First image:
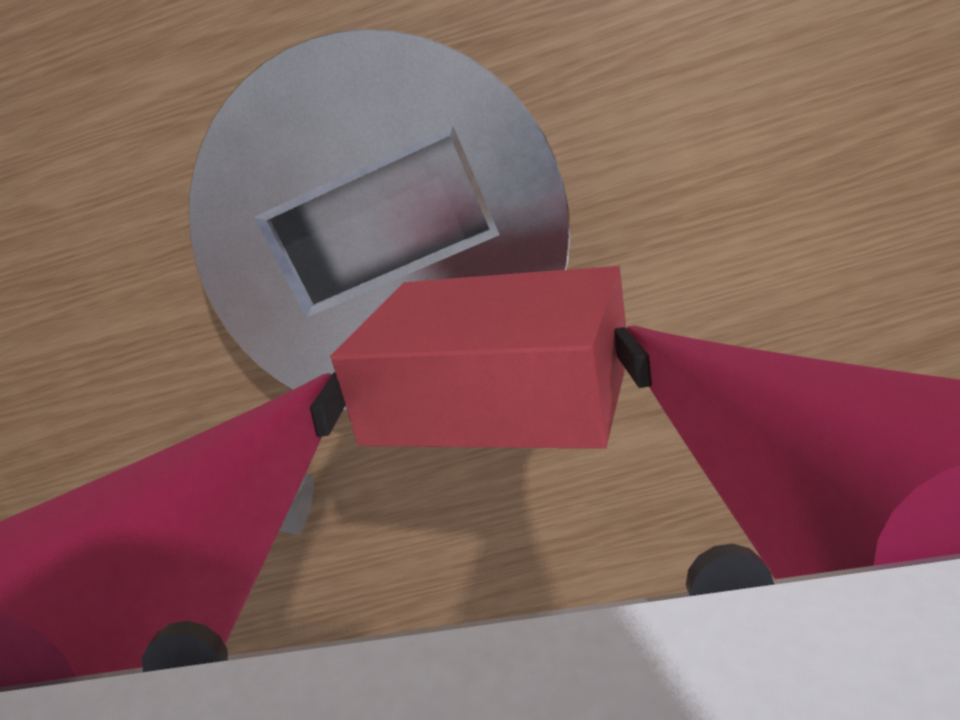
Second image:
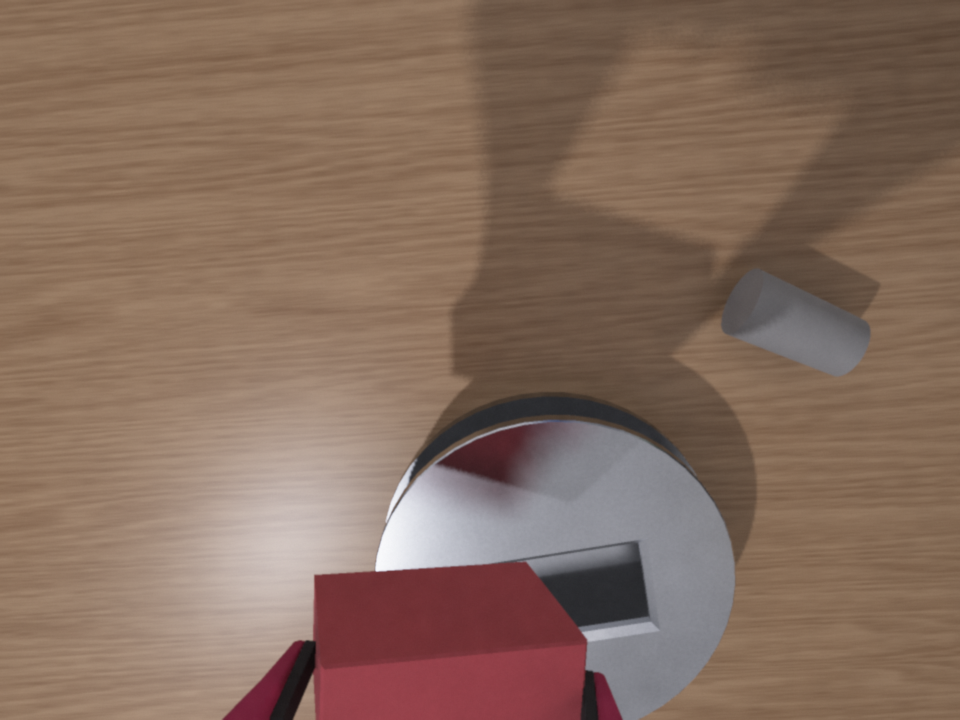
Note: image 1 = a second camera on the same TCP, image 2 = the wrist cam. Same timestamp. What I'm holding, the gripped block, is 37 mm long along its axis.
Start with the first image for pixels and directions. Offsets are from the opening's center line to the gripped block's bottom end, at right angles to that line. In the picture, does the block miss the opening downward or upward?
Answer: It misses downward in the picture.

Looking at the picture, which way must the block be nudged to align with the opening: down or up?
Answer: Up

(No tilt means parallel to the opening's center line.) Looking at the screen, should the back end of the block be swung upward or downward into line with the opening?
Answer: upward

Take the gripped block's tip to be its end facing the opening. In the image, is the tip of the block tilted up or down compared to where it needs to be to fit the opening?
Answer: up

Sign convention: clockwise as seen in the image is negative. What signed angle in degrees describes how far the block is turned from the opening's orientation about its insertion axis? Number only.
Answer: -14

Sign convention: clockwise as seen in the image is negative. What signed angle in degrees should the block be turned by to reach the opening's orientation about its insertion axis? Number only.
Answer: 14

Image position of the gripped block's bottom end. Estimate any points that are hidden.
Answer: [514, 315]

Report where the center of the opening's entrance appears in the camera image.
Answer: [375, 226]

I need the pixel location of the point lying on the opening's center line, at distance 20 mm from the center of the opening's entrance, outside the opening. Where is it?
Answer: [359, 237]

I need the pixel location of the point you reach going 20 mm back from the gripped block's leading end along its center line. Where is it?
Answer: [489, 357]

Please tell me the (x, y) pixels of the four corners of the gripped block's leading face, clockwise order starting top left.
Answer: [407, 283], [617, 267], [626, 349], [425, 356]

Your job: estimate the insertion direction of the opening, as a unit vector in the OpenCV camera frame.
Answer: [0.06, -0.31, 0.95]

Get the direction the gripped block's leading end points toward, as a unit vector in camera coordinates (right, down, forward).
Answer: [0.29, -0.47, 0.84]

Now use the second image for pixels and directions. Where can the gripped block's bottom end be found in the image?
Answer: [422, 608]

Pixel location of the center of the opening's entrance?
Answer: [551, 601]

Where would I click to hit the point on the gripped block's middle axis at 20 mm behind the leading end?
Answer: [439, 655]

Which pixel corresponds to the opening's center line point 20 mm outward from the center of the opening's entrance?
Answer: [557, 647]

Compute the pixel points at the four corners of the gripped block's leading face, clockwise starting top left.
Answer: [316, 575], [523, 562], [518, 638], [315, 657]

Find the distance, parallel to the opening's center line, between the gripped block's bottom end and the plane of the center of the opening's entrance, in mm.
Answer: 36.5 mm

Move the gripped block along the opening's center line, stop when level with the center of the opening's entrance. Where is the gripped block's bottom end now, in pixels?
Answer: [434, 529]

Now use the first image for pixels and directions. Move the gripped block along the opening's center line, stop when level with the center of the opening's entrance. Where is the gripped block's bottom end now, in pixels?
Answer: [515, 281]
